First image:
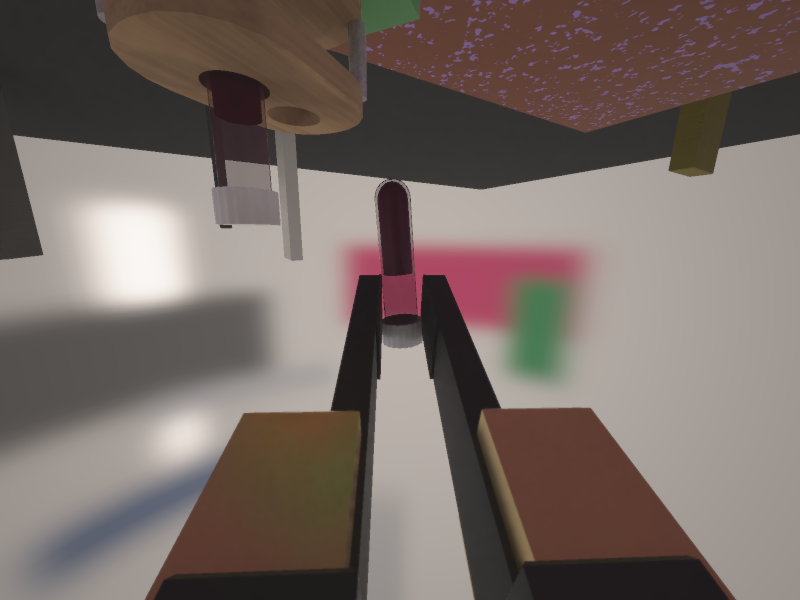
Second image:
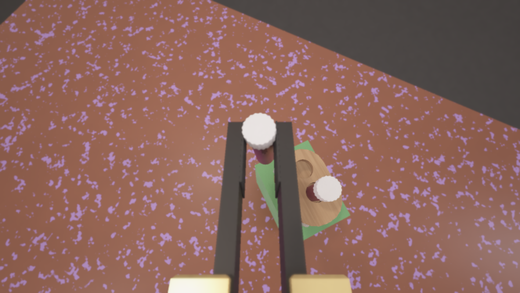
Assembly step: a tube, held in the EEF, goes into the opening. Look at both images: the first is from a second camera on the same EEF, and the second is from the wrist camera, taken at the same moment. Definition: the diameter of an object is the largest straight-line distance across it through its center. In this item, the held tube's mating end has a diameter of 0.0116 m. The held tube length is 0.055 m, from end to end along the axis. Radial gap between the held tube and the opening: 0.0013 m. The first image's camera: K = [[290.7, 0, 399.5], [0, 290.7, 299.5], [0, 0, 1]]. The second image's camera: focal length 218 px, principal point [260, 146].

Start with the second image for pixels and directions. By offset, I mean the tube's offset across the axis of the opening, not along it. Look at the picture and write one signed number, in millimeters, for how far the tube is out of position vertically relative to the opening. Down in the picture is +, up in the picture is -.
-4.9 mm

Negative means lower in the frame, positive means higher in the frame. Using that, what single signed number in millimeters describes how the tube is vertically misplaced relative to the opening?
+4.9 mm

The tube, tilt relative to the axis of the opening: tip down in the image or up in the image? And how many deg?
0 degrees

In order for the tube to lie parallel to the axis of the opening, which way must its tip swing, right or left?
left

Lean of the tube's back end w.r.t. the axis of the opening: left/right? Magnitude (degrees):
left, 5 degrees
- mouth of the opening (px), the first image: [294, 117]
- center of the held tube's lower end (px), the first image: [391, 179]
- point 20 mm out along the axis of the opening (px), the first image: [299, 191]
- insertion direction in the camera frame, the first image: [0.01, -0.98, -0.22]
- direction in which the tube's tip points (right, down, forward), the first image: [-0.07, -0.97, -0.22]
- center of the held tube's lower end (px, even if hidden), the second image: [265, 157]
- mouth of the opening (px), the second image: [303, 169]
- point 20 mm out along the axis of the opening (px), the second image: [309, 163]
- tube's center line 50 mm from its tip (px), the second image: [259, 132]
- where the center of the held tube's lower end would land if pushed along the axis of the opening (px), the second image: [265, 162]
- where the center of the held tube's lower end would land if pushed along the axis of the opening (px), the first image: [391, 125]

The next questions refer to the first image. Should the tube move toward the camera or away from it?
toward

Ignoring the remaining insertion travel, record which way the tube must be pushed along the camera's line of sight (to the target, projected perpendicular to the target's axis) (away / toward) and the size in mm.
Toward, 1.2 mm
